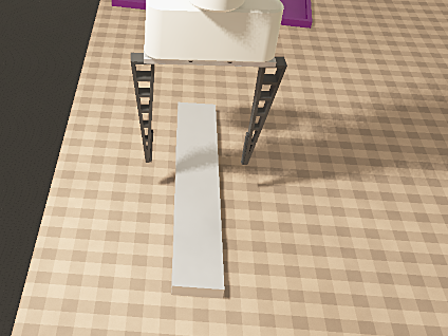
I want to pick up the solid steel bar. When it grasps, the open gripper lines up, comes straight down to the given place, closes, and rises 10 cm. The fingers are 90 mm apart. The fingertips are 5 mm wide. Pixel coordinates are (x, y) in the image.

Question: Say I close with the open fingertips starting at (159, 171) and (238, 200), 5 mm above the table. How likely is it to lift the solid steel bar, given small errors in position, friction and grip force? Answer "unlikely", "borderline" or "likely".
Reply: borderline
